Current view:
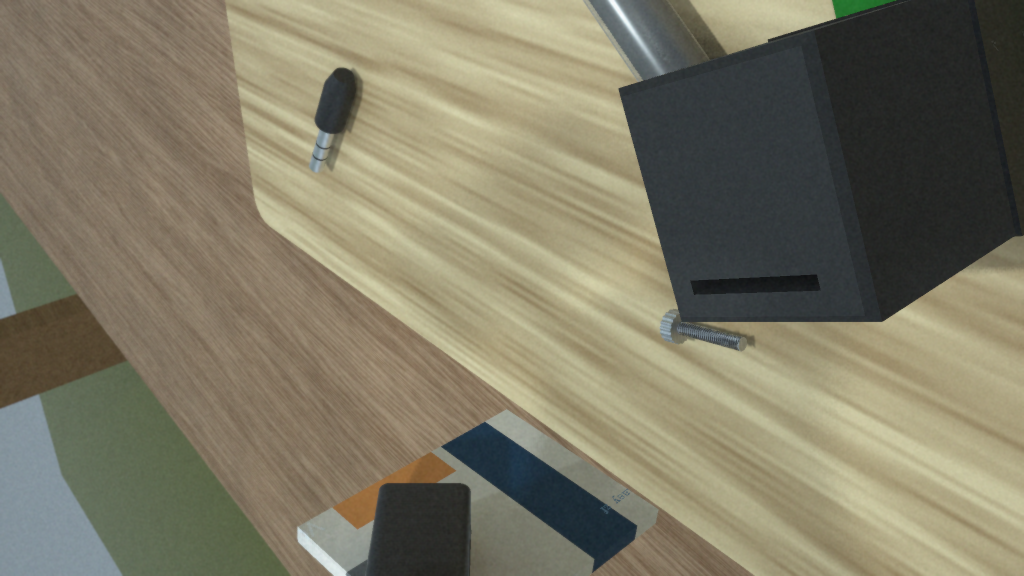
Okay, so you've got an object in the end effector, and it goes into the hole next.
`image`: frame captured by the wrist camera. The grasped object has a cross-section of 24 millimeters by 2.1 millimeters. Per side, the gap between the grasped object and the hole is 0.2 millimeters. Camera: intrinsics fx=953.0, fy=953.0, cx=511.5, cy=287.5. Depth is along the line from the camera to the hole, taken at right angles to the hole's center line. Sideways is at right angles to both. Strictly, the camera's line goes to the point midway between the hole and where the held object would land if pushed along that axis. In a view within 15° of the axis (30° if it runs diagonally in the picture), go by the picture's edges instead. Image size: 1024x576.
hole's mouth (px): (751, 285)
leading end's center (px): (578, 462)
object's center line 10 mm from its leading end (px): (521, 500)
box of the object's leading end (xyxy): [506, 408, 659, 522]
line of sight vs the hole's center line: 43.2 degrees
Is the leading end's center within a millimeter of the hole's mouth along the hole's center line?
no
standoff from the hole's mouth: 45 mm
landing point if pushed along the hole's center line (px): (800, 328)
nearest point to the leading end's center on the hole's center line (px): (526, 405)
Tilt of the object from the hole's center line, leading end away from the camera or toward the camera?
away
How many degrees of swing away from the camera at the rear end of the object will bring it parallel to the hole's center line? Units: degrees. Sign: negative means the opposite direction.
6.3
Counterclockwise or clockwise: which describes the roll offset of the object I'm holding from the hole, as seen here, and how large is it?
Clockwise, 28.6°.
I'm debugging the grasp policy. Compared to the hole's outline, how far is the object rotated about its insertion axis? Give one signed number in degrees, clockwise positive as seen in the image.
28.6°
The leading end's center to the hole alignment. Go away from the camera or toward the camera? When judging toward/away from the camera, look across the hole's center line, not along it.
away
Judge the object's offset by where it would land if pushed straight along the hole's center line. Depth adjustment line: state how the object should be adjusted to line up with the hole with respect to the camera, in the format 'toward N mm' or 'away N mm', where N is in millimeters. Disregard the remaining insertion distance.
away 4 mm
